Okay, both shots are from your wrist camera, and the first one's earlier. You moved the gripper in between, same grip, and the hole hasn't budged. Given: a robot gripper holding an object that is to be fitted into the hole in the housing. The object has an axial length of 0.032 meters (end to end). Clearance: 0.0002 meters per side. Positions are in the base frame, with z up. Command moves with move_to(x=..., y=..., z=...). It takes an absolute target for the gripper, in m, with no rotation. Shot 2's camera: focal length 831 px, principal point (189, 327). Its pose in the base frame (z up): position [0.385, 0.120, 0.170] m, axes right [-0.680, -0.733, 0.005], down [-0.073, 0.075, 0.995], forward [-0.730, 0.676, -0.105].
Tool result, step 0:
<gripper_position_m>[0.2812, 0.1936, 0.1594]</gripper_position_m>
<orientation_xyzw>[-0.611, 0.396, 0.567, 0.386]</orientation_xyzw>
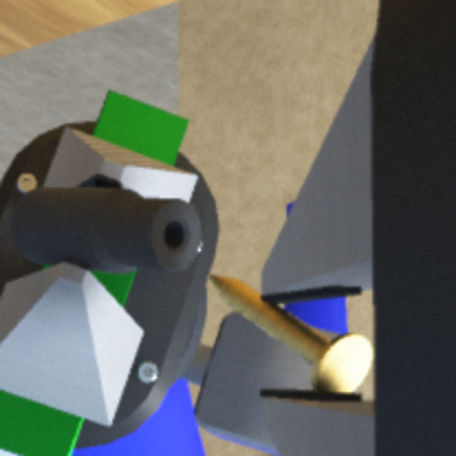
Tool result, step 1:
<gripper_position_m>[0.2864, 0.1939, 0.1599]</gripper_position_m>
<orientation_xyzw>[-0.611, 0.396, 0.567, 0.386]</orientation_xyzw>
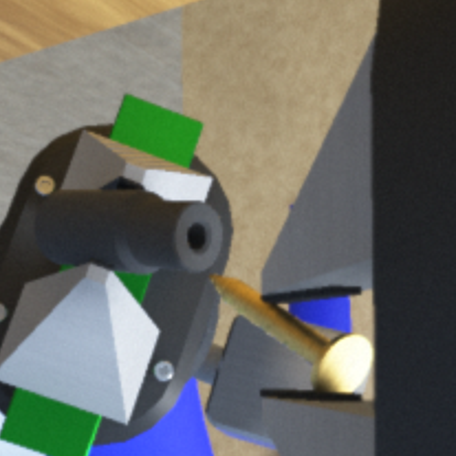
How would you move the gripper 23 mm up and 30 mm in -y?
move_to(x=0.2864, y=0.1639, z=0.1829)
